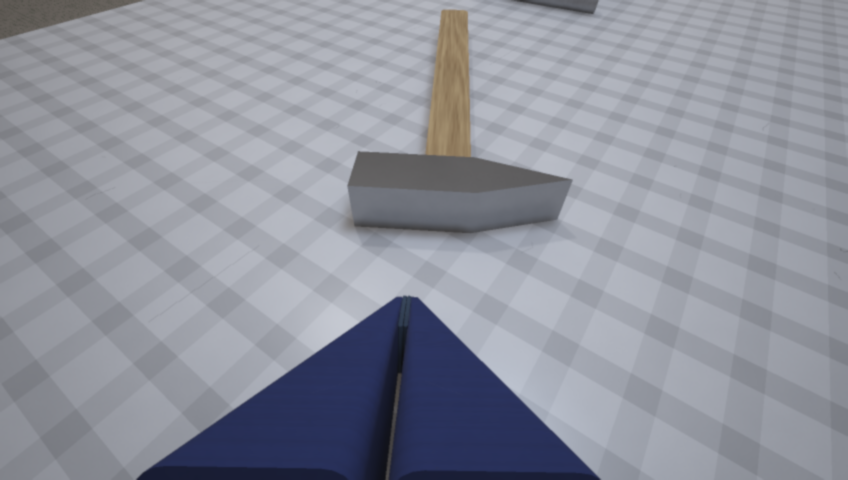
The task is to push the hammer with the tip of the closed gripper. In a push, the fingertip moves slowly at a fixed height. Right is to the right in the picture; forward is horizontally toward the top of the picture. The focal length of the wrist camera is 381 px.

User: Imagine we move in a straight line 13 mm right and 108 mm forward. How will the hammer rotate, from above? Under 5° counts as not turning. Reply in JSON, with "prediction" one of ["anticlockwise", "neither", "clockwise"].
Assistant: {"prediction": "clockwise"}

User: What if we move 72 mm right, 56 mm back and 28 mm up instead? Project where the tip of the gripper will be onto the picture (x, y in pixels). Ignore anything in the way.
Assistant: (664, 448)

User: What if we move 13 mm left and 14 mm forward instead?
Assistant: (378, 287)

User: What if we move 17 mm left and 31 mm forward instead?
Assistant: (372, 258)

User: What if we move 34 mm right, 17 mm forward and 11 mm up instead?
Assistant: (486, 268)

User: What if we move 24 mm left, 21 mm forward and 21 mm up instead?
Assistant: (350, 245)

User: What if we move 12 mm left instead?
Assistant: (378, 315)
